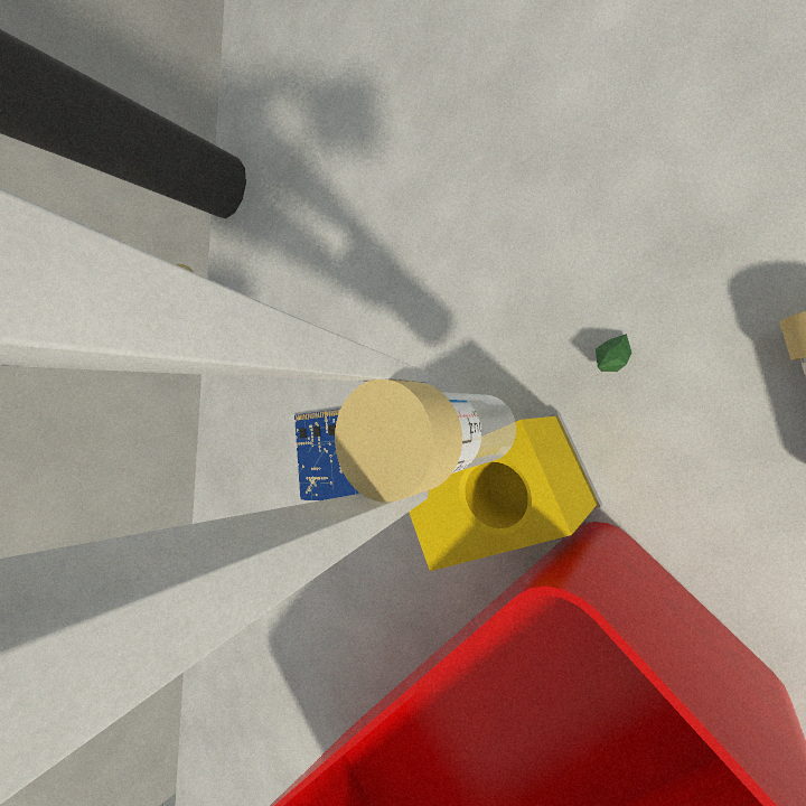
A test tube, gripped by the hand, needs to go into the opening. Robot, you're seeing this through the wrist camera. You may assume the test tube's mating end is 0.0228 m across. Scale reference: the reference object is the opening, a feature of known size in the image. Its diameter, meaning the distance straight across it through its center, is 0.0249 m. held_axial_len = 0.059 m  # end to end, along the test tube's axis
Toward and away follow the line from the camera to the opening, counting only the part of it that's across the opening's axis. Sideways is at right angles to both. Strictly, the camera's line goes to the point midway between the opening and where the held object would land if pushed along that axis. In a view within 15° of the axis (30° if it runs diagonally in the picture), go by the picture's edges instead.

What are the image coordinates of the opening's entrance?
(493, 495)
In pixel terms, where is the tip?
(484, 428)
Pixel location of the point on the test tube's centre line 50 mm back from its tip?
(401, 437)
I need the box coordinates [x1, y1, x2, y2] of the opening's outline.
[463, 462, 526, 529]
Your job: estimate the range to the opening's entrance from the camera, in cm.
16.1 cm
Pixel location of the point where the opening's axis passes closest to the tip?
(477, 503)
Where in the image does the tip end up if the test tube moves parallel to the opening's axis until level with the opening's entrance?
(499, 426)
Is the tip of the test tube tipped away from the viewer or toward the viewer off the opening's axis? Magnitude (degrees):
0°
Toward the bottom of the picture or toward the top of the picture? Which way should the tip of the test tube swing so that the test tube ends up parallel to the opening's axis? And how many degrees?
0°
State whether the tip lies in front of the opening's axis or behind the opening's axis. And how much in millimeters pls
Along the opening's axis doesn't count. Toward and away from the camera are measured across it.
in front, 12 mm
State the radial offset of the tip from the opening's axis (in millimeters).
26 mm
